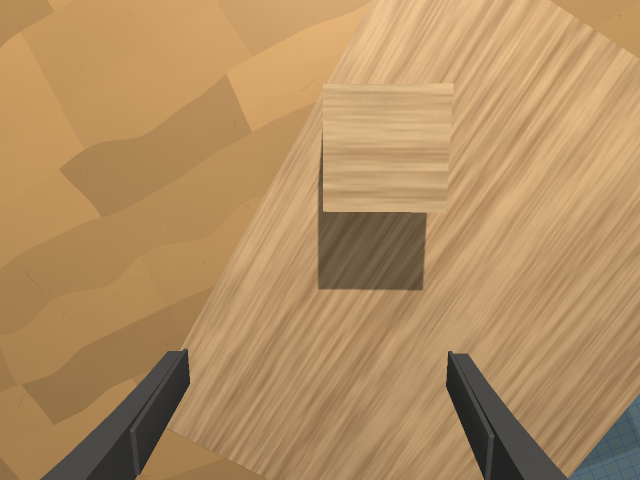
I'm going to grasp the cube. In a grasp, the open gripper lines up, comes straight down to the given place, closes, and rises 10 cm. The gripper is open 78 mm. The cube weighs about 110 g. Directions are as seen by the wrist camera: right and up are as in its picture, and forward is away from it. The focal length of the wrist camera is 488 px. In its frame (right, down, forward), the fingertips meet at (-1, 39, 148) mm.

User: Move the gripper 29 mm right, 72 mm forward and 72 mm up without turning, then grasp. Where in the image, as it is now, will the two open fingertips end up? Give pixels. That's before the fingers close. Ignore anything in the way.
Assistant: (295, 165) and (469, 165)

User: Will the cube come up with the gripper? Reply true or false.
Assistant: false

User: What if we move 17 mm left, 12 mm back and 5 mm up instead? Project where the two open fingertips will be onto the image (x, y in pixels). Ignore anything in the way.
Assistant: (117, 358) and (396, 361)
